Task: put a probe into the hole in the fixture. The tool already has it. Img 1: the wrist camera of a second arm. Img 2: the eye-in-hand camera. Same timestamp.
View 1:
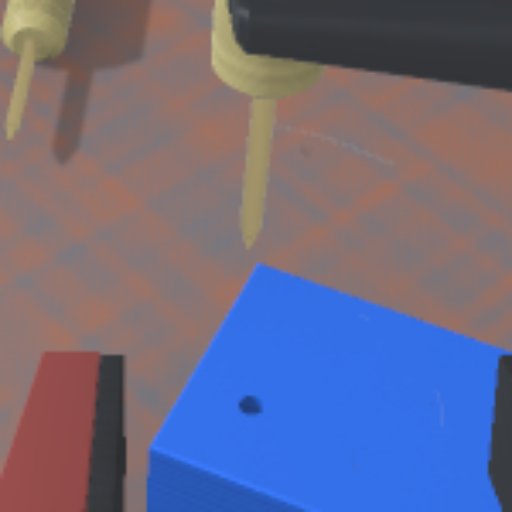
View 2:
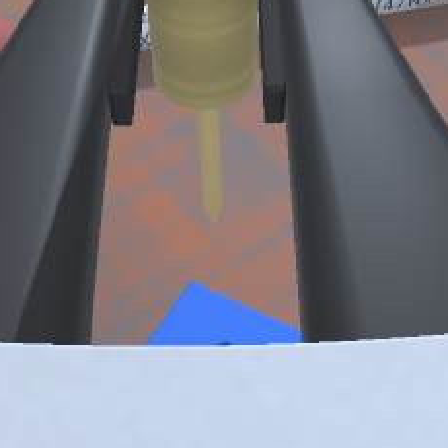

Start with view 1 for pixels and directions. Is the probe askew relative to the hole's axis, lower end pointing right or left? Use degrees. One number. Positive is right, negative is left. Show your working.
Lower end at [248, 248]
20 mm back along its center line: [264, 100]
If it were straight, that would be at [264, 100]
The difference has a component of 0.0 px left
At about 10.71 px/mm, that's 0.0 / 10.71 = 0.0 mm
Its top leans asin(0.0 / 20) = 0° that way
So: 0

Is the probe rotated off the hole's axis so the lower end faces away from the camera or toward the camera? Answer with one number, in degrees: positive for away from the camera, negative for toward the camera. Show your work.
Lower end at [248, 248]
20 mm back along its center line: [264, 100]
If it were straight, that would be at [264, 100]
The difference has a component of 0.0 px away from the camera
At about 7.07 px/mm, that's 0.0 / 7.07 = 0.0 mm
Its top leans asin(0.0 / 20) = 0° that way
So: 0

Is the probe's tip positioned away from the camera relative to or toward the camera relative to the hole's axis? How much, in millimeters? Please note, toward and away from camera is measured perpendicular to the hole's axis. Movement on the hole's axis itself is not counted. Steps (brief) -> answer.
View 1: lower end at [248, 248], hole at [251, 405]
View 2: lower end at [214, 222], hole at [225, 350]
Let g be the gap along the axis, d the offset away from view 1's camera, and s the offset to the right in view 1
s ≈ -2.2 mm
In view 1 it looks 16.0 mm out along the axis: 0.62 g + 0.78 d + 0.01 s = 16.0
In view 2 it looks -0.5 mm across the axis (right is positive): 0.97 d - 0.25 s = -0.5
Solving: g = 27.2 mm, d = -1.1 mm
So: toward, 1.1 mm

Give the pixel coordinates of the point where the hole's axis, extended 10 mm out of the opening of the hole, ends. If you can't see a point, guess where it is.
[258, 350]

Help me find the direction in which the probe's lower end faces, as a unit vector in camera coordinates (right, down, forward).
[-0.02, 0.65, 0.76]

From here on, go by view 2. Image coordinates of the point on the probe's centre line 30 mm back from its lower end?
[203, 34]

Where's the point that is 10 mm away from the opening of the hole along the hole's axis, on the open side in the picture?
[223, 313]

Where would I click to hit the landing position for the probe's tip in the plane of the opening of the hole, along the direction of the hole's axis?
[221, 336]

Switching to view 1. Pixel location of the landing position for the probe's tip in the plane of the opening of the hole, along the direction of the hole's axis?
[231, 410]
